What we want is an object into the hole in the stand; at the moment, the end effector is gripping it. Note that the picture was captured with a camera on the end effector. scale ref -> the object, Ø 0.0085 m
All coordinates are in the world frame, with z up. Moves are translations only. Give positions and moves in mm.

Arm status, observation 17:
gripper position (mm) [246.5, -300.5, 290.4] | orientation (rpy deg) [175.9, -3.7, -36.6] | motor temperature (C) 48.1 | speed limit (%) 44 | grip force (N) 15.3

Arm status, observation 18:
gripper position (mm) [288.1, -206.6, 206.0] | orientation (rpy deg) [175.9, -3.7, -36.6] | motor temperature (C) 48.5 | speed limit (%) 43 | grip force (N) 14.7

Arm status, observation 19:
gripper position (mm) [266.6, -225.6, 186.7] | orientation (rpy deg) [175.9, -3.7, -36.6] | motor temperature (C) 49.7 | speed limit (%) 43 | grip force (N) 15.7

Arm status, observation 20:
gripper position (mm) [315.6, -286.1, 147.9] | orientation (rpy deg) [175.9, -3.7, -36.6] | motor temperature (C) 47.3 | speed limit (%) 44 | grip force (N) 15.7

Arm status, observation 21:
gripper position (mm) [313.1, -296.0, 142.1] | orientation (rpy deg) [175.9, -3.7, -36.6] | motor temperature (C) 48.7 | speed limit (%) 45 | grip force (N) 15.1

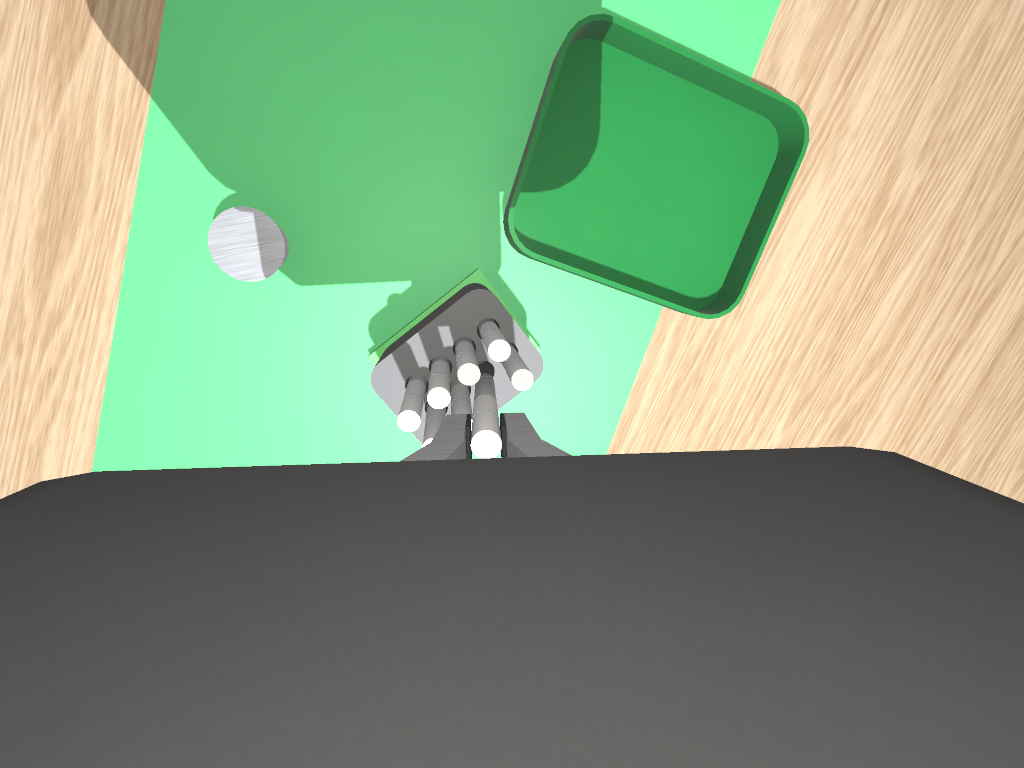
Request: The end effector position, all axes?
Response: [313.1, -296.0, 142.1]
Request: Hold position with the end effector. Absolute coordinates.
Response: [313.1, -296.0, 142.1]
